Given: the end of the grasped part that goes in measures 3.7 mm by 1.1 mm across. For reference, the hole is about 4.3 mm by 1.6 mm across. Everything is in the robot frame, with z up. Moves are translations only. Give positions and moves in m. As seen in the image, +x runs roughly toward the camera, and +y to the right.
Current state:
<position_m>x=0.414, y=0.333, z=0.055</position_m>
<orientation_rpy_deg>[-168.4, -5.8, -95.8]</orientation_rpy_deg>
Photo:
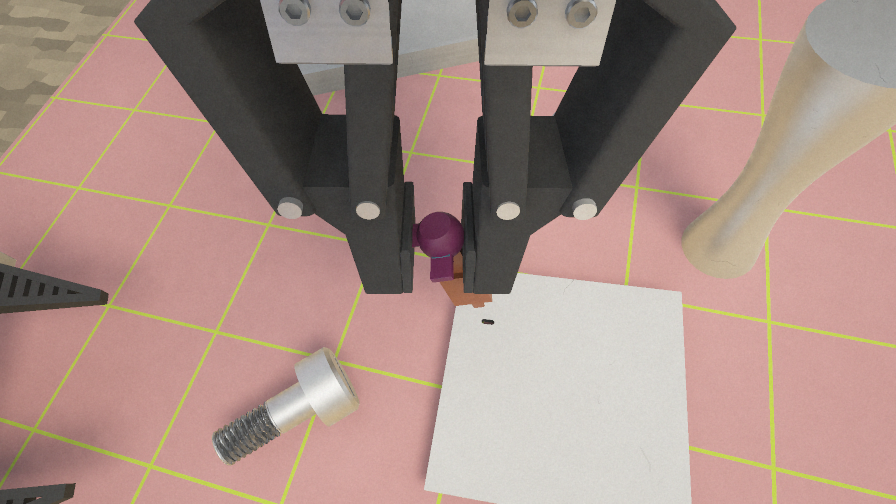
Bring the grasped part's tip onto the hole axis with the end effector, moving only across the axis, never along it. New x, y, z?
x=0.414, y=0.336, z=0.055
